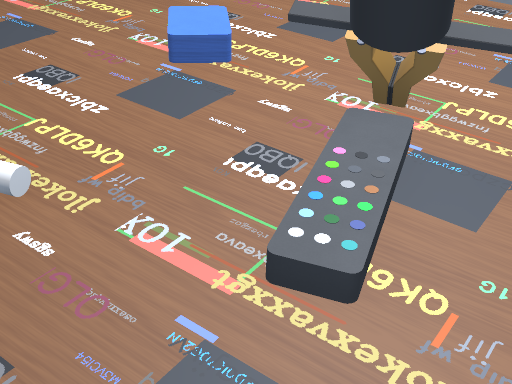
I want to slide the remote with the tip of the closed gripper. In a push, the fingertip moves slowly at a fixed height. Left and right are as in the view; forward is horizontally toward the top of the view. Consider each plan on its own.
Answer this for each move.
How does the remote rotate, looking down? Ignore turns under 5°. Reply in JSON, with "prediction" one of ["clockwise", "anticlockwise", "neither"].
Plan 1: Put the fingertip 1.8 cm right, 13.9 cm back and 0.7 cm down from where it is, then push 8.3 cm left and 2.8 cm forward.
{"prediction": "clockwise"}
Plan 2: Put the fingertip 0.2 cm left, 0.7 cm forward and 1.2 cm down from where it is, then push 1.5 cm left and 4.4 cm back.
{"prediction": "neither"}
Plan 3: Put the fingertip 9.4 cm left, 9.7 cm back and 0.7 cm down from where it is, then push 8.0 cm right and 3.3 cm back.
{"prediction": "anticlockwise"}
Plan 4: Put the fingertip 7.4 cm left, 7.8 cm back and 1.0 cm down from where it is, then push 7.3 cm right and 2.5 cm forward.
{"prediction": "clockwise"}
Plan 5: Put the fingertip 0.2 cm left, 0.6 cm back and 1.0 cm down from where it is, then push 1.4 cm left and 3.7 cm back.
{"prediction": "neither"}
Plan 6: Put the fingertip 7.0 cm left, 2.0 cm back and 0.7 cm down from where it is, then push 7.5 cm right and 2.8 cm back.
{"prediction": "clockwise"}
